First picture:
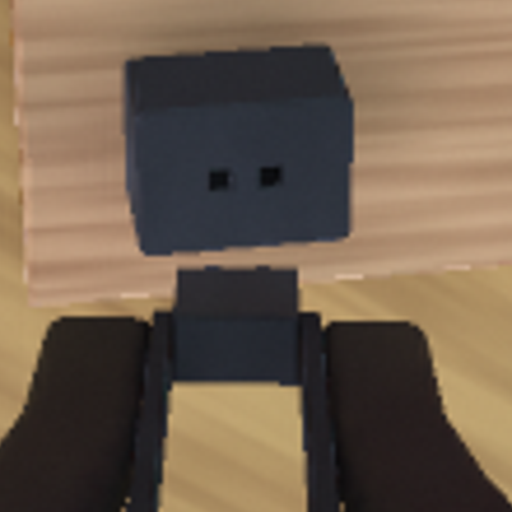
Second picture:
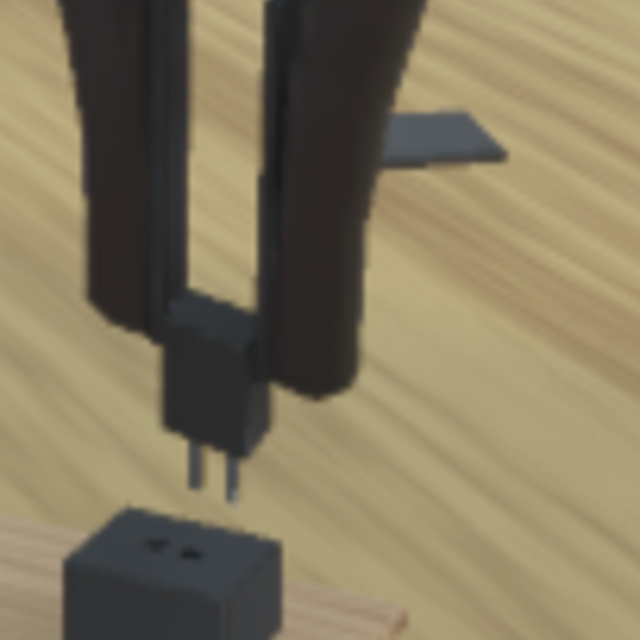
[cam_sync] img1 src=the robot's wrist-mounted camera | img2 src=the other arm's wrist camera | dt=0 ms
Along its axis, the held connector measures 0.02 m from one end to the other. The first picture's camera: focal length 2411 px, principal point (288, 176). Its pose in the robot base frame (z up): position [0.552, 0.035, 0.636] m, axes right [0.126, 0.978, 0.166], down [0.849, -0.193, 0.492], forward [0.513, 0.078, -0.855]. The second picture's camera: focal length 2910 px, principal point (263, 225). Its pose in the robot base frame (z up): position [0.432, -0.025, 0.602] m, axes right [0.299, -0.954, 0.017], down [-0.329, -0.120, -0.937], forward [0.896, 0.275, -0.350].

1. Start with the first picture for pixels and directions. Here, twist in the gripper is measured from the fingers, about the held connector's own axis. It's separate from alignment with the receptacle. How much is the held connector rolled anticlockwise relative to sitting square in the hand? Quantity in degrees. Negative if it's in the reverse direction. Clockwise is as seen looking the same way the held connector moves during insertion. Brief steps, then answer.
Across its tip, its midline runs from (205, 272) to (270, 273)
Square in the fingers, that would run from (205, 272) to (270, 273)
So it's rolled about 0°
So: 0
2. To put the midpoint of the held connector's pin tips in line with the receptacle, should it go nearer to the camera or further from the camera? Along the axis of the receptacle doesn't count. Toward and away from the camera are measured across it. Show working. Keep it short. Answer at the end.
The first picture: tip at (237, 272), receptacle at (246, 179)
The second picture: tip at (215, 493), receptacle at (173, 548)
Let g be the gap along the axis, d the offset away from the first picture's camera, and s the offset to the right in the first picture
s ≈ -2.4 mm
In the first picture it looks 6.1 mm out along the axis: 0.52 g + 0.86 d + 0.01 s = 6.1
In the second picture it looks 4.7 mm out along the axis: 0.89 g + 0.44 d + 0.1 s = 4.7
Solving: g = 2.9 mm, d = 5.4 mm
So: nearer
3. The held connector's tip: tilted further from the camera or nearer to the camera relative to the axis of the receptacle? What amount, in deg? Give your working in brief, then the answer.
Tip at (237, 272)
20 mm back along its center line: (236, 349)
If it were straight, that would be at (284, 438)
The difference has a component of 88.1 px nearer to the camera
At about 12.93 px/mm, that's 88.1 / 12.93 = 6.8 mm
Its rear end leans asin(6.8 / 20) = 20° that way, so its tip points further from the camera
So: further, 20°
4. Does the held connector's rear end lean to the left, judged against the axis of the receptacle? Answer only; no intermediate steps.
yes
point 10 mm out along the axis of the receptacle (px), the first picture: (268, 253)
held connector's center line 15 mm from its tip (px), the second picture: (216, 365)
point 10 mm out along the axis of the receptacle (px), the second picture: (174, 439)
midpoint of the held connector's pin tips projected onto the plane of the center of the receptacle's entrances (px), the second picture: (215, 523)
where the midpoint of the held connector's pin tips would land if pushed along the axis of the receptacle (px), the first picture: (232, 252)
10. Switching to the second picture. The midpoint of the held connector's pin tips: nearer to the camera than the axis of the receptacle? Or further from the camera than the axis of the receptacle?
further
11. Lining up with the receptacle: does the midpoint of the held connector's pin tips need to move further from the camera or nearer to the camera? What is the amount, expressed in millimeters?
nearer, 4.8 mm
